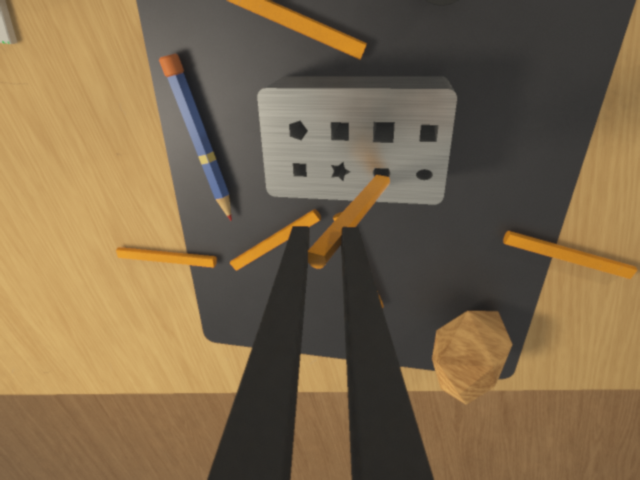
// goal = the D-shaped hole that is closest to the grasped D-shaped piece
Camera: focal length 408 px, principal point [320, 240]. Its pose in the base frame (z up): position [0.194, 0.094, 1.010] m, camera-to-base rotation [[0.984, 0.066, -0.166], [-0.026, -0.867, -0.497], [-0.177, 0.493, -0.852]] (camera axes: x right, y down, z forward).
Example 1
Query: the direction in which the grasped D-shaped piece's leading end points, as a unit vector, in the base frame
[0.26, 0.03, -0.96]
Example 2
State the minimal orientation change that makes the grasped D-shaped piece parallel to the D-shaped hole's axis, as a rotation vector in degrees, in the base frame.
[-2, 15, 0]
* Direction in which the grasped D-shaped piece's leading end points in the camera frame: [0.43, -0.48, 0.76]
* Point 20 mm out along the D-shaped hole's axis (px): [379, 188]
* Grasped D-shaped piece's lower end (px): [382, 180]
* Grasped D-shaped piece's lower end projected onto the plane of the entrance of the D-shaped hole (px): [382, 178]
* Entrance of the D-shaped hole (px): [381, 173]
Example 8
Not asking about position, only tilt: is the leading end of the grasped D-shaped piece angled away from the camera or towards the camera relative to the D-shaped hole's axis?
Towards
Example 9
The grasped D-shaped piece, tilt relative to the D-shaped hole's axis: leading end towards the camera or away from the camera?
Towards
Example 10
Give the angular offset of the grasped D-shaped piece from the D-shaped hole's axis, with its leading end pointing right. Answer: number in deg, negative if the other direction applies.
15.2
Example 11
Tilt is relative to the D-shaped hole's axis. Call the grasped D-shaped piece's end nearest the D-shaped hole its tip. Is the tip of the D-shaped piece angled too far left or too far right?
Too far right
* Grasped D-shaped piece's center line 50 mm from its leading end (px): [342, 226]
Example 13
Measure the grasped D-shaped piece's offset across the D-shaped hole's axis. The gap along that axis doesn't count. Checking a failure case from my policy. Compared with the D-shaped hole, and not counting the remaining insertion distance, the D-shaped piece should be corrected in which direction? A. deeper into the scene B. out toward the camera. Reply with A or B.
B
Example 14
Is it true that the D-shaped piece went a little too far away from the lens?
Yes
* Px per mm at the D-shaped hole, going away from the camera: 1.9
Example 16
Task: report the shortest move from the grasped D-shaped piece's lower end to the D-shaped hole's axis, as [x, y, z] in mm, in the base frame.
[-0.6, 2.8, 0.0]
